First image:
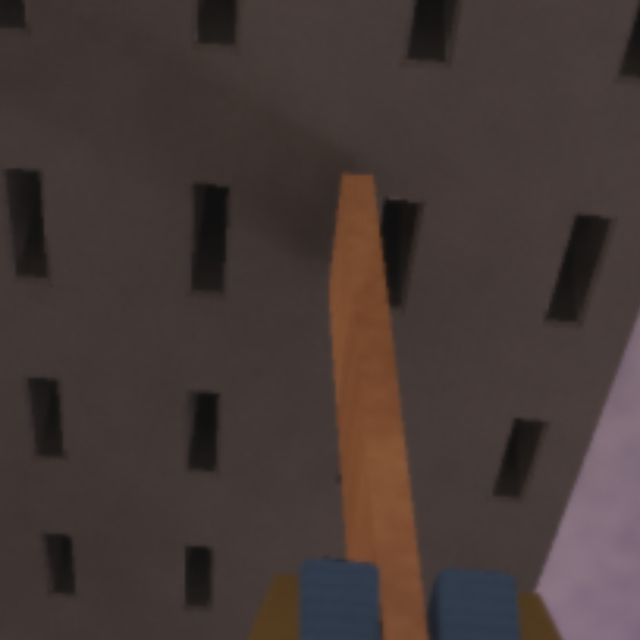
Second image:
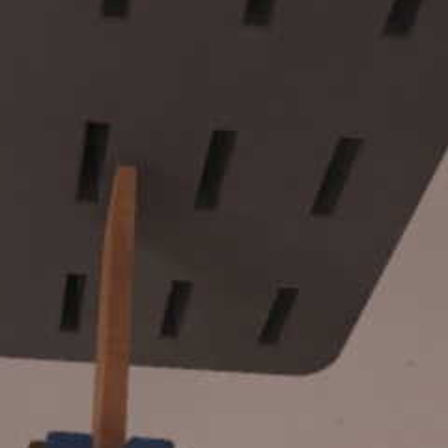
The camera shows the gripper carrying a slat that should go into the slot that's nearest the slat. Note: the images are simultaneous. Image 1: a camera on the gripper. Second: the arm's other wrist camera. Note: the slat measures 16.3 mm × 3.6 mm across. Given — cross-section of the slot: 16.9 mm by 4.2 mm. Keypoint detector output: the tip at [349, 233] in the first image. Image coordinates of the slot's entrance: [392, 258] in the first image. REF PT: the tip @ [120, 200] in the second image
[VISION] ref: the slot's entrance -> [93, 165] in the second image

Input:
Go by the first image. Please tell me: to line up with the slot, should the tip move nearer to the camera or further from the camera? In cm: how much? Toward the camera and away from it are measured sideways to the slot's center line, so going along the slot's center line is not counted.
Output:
further, 0.61 cm

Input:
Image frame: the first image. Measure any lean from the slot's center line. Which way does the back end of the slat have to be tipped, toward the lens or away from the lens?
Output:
Away from the lens

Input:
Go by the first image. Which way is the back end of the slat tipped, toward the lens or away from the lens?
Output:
Toward the lens

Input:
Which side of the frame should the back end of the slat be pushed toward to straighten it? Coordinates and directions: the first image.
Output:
Left

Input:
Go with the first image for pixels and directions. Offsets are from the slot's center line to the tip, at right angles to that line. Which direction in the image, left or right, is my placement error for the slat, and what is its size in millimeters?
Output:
Left, 5.2 mm
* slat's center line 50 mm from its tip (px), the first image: [377, 534]
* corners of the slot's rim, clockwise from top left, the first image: [384, 201], [419, 204], [400, 310], [367, 307]
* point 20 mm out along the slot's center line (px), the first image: [391, 371]
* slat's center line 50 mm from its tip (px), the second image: [108, 413]
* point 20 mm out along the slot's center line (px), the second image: [95, 230]
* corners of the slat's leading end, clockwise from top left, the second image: [117, 164], [136, 166], [122, 233], [105, 231]
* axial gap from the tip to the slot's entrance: 0.27 cm
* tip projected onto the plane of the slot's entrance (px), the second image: [119, 191]
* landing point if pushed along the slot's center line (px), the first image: [350, 219]

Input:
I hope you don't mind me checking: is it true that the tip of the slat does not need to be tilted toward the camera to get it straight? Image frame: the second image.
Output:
Yes

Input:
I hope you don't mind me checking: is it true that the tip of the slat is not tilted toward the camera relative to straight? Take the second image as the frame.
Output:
No

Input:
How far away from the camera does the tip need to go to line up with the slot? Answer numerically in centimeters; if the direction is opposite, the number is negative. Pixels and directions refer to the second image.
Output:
-0.65

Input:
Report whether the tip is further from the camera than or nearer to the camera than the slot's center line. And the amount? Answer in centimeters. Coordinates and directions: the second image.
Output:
further, 0.65 cm
